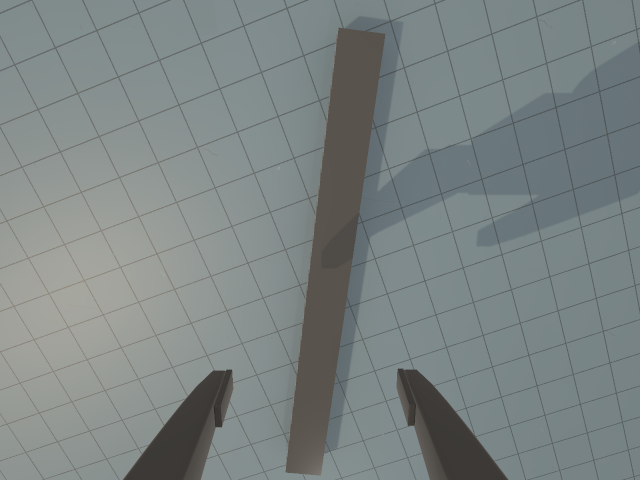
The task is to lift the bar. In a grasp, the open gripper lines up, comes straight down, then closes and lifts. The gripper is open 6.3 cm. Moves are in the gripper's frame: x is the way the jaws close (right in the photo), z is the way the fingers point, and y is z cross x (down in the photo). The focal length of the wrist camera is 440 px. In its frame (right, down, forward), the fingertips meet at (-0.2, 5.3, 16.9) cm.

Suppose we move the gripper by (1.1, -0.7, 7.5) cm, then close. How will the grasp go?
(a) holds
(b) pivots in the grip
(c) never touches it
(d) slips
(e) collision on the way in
a

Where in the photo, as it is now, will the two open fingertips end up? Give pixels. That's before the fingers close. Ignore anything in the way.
(276, 288) and (392, 288)

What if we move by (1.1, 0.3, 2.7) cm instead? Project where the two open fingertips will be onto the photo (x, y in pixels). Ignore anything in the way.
(268, 349) and (409, 348)

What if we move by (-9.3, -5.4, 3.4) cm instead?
(20, 222) and (170, 222)

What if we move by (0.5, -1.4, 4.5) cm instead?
(259, 298) and (392, 297)

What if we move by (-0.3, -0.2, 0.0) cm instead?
(223, 373) and (387, 372)

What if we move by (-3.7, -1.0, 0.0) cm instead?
(133, 355) and (300, 354)

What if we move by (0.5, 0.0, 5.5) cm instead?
(262, 316) and (387, 316)

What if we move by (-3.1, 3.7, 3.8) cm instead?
(186, 400) and (315, 399)

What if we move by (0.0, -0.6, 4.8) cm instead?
(250, 310) and (379, 310)
